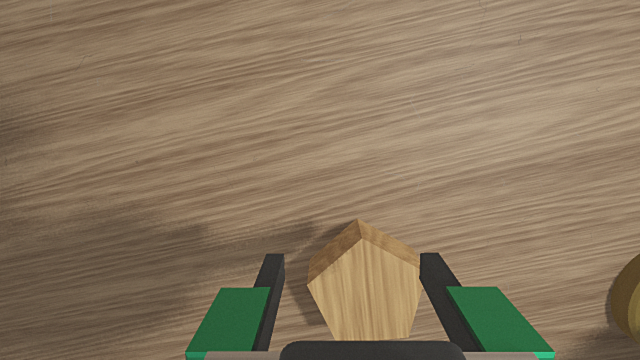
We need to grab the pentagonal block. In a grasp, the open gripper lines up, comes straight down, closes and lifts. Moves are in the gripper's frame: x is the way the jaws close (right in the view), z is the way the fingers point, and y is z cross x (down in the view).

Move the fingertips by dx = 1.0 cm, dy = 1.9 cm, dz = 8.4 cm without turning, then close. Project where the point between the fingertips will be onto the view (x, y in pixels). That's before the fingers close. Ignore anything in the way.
(358, 237)

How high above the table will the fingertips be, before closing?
2.3 cm

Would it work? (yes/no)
no

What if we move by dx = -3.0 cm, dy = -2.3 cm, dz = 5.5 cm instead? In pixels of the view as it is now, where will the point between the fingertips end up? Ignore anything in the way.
(295, 188)

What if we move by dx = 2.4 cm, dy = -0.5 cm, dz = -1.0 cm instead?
(408, 266)
